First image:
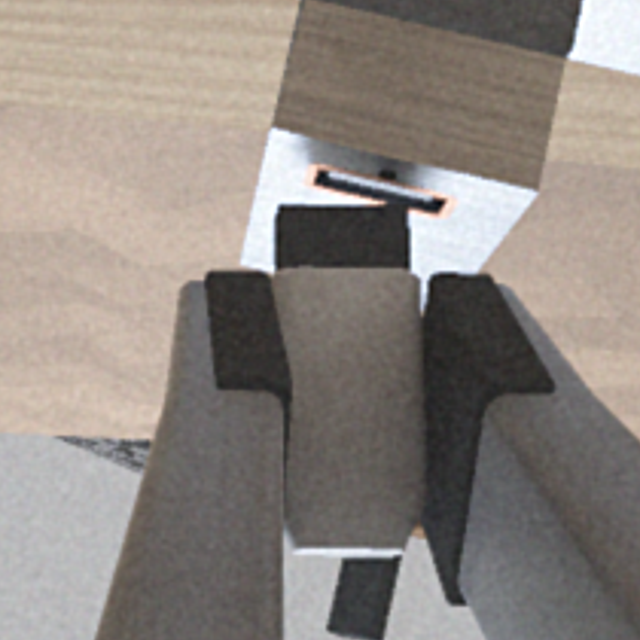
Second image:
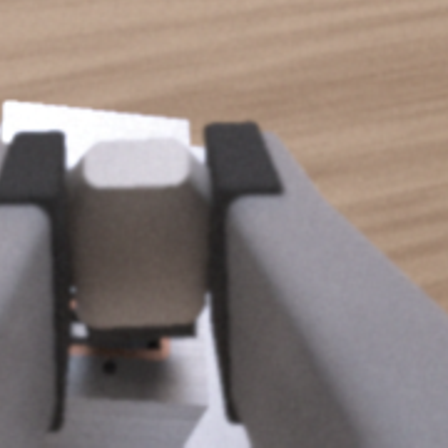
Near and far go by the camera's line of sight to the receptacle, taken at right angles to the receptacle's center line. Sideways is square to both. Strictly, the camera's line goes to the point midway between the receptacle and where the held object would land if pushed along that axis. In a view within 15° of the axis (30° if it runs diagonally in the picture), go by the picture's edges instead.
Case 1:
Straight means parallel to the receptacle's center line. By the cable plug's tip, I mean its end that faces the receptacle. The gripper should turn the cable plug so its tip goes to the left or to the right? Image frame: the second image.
So the tip goes to the left.

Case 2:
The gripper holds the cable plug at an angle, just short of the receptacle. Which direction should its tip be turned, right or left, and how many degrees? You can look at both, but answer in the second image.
Left, 13 degrees

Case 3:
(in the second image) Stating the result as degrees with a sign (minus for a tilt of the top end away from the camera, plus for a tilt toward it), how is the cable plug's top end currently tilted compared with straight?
+6°

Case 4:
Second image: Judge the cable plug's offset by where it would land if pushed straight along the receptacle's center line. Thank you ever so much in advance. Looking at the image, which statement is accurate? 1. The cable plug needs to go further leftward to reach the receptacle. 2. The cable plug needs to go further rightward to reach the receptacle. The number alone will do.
1

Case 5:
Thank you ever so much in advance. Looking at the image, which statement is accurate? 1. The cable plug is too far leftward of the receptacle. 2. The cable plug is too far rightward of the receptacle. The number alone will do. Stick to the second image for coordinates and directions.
2
